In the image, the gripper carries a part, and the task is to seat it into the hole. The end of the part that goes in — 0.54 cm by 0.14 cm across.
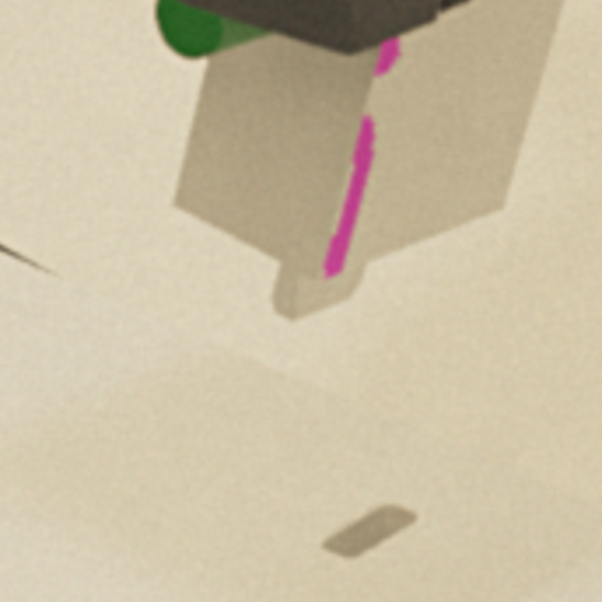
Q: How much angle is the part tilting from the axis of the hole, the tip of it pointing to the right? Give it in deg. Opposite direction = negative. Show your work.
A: Tip at [312, 304]
10 mm back along its center line: [366, 105]
If it were straight, that would be at [343, 103]
The difference has a component of 22.9 px to the right
At about 22.94 px/mm, that's 22.9 / 22.94 = 1.0 mm
Its rear end leans asin(1.0 / 10) = 6° that way, so its tip points to the left
So: -6
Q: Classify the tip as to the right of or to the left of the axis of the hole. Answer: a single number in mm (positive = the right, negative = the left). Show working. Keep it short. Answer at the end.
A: Tip at [312, 304], hole at [370, 528]
Gap along the axis ≈ 11.3 mm
Pushed straight in, it lands at [280, 516]
Its miss has a component of 90.3 px to the left
Scale that way ≈ 21.47 px/mm
Offset = 90.3 / 21.47 = 4.2 mm
So: -4.2
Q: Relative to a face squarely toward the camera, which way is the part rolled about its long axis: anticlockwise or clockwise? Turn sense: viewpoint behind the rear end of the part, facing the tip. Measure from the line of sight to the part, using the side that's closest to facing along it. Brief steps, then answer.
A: Across its tip, its midline runs from [302, 298] to [323, 309]
Square to the camera, that would run from [299, 301] to [326, 307]
So it's rolled about 32° clockwise
So: clockwise
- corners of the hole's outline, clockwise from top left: [314, 543], [389, 498], [424, 514], [350, 559]
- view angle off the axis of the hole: 60 degrees
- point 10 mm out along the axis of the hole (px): [401, 341]
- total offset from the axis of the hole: 4.2 mm
